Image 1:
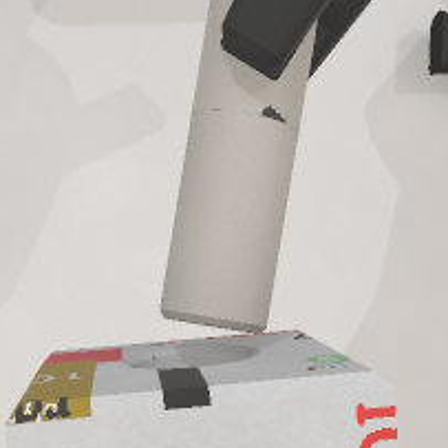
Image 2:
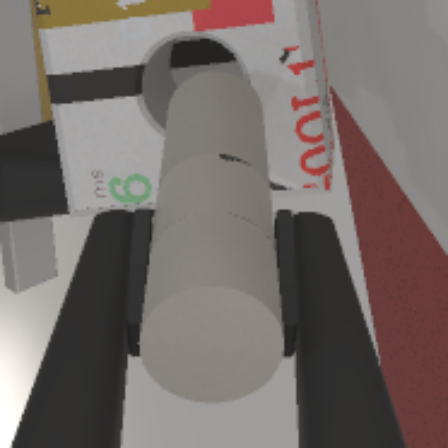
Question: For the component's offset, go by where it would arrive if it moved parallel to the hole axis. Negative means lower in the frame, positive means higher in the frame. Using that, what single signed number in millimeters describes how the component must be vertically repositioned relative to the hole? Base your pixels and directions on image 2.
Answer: +2.9 mm

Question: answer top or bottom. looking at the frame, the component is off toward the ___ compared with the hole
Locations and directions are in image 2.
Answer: bottom

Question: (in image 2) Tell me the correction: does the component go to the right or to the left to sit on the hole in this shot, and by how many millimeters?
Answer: To the left, 4.2 millimeters

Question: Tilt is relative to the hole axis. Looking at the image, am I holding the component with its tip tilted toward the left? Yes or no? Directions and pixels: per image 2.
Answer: Yes

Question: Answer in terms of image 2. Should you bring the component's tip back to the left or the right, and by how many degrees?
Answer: The right, 8°

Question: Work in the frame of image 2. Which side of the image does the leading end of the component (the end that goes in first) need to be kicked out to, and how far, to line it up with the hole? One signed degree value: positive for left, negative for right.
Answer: -8°

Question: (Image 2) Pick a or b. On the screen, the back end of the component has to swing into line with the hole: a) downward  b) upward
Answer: b
